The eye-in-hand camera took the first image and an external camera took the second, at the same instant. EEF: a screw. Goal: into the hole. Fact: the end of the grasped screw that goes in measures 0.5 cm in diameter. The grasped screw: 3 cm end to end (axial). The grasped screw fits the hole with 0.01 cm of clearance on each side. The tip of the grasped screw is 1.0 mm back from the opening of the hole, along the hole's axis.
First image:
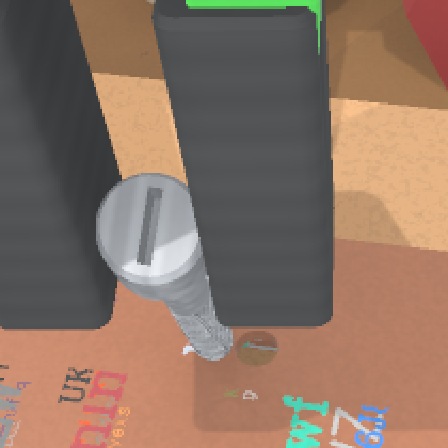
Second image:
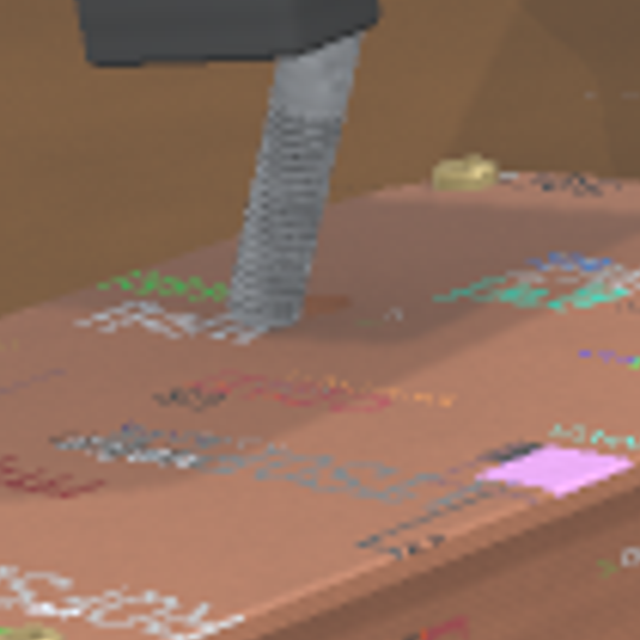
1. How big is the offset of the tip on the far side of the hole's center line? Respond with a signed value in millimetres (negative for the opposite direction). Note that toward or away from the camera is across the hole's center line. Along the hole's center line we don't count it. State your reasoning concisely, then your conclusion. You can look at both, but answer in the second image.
The second image: tip at (262, 311), hole at (314, 305)
The first image: tip at (213, 340), hole at (256, 348)
Let g be the gap along the axis, d the offset away from the second image's camera, and s the offset to the right in the second image
s ≈ -3.3 mm
In the second image it looks 0.0 mm out along the axis: 0.97 g + 0.25 d = 0.0
In the first image it looks -4.9 mm across the axis (right is positive): 0.9 d + 0.43 s = -4.9
Solving: g = 1.0 mm, d = -3.9 mm
So: -3.9
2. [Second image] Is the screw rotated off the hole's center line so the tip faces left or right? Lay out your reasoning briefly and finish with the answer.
Tip at (262, 311)
10 mm back along its center line: (293, 173)
If it were straight, that would be at (245, 160)
The difference has a component of 45.4 px right
At about 15.64 px/mm, that's 45.4 / 15.64 = 2.9 mm
Its back end leans asin(2.9 / 10) = 17° that way, so its tip points left
So: left
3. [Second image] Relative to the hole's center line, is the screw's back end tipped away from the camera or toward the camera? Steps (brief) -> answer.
If it were straight, the screw would be seen about 76° from end-on
It's seen about 64° from end-on
Its back end leans 76 - 64 = 12° toward the camera, so its tip points away from the camera
So: toward
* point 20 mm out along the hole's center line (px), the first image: (231, 214)
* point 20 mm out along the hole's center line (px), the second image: (280, 4)
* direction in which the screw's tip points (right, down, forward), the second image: [-0.26, 0.85, 0.47]
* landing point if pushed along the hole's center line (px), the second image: (264, 325)
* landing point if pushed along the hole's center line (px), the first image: (214, 345)
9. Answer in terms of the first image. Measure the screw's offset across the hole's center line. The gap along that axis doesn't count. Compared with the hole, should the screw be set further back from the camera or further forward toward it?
Further forward
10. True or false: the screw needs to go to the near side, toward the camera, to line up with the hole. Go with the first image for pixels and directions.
True
